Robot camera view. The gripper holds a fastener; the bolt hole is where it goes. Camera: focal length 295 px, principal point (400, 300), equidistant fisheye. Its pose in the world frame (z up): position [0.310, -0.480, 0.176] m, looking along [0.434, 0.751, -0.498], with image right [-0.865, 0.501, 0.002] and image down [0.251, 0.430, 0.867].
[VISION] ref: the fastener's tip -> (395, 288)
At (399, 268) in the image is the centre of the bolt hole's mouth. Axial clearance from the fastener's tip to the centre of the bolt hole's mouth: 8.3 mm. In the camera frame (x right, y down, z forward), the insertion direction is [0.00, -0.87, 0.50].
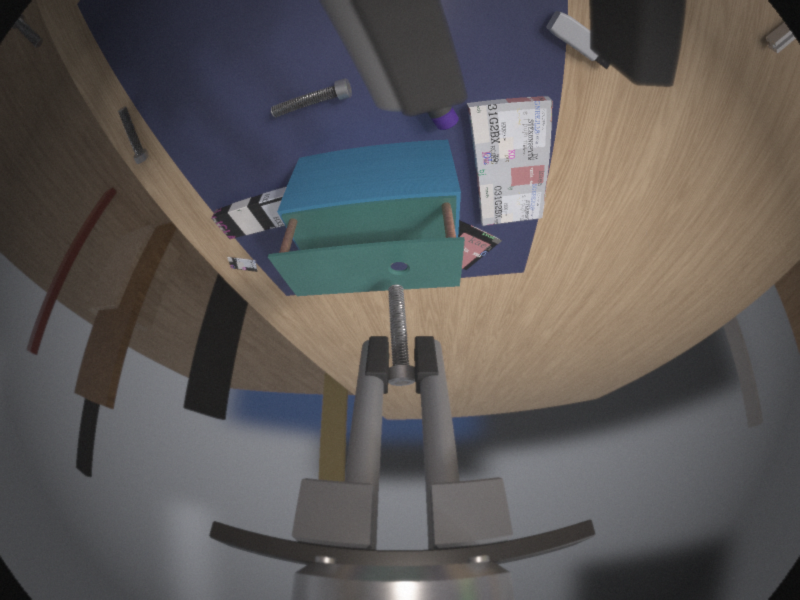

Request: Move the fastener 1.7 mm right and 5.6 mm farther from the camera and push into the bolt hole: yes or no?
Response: No. That move goes the wrong way. Swing the fastener's back end 3° left, pivoting on its tip. Move the fastener 1.7 mm right and 5.6 mm closer to the camera. Then slide it straight in.
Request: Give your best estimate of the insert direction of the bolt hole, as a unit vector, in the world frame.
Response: [0.00, 0.00, -1.00]
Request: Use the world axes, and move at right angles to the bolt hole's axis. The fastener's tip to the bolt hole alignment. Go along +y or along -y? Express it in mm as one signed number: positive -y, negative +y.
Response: 4.0
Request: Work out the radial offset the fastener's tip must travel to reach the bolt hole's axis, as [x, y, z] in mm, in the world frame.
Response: [-4.3, -4.0, 0.0]
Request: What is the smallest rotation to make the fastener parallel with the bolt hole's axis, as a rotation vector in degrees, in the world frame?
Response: [2, 3, 0]
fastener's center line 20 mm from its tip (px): (398, 323)
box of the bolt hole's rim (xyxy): [390, 263, 407, 273]
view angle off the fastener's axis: 58°
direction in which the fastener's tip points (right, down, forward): [-0.06, -0.86, 0.50]
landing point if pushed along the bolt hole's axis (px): (395, 274)
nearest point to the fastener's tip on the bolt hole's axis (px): (399, 282)
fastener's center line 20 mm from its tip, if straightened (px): (395, 324)
